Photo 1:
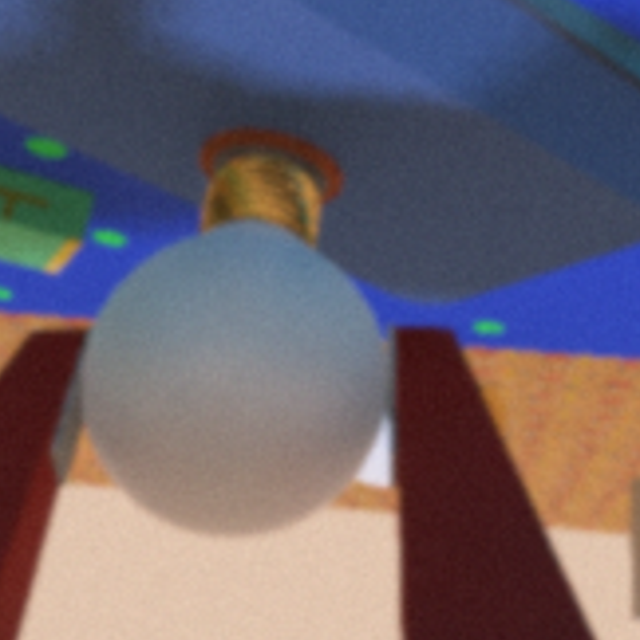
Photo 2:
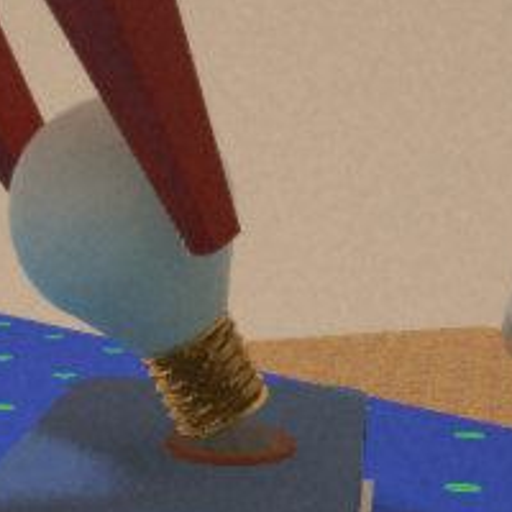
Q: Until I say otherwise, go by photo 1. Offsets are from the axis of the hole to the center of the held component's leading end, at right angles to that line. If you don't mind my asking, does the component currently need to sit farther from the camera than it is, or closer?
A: farther
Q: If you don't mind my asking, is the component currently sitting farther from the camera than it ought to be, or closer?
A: closer
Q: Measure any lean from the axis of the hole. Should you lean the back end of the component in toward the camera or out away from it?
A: away
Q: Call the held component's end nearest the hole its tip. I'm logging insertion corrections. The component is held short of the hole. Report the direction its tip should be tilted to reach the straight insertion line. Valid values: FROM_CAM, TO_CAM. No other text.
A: TO_CAM
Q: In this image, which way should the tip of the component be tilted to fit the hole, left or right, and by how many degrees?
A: Right, 2.8 degrees
